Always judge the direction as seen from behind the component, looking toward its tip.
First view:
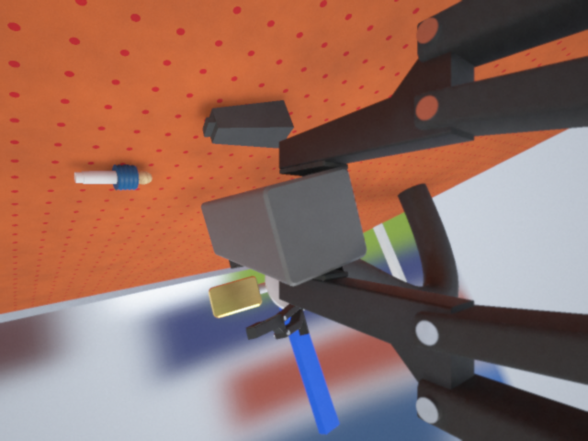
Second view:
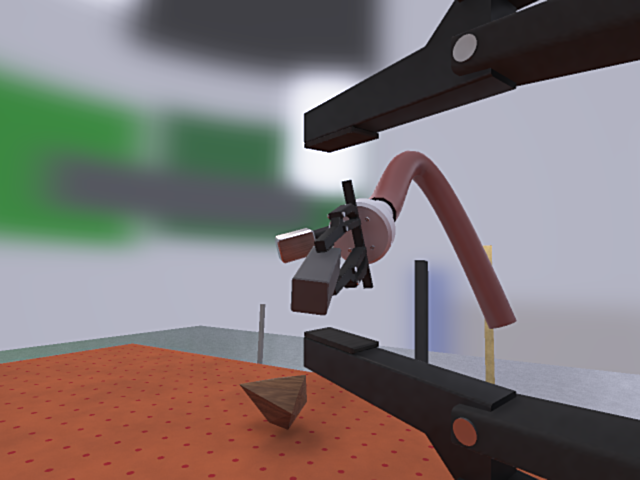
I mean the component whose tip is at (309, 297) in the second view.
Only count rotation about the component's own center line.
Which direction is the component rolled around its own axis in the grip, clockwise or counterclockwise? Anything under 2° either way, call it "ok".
counterclockwise
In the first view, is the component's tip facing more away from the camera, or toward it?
away
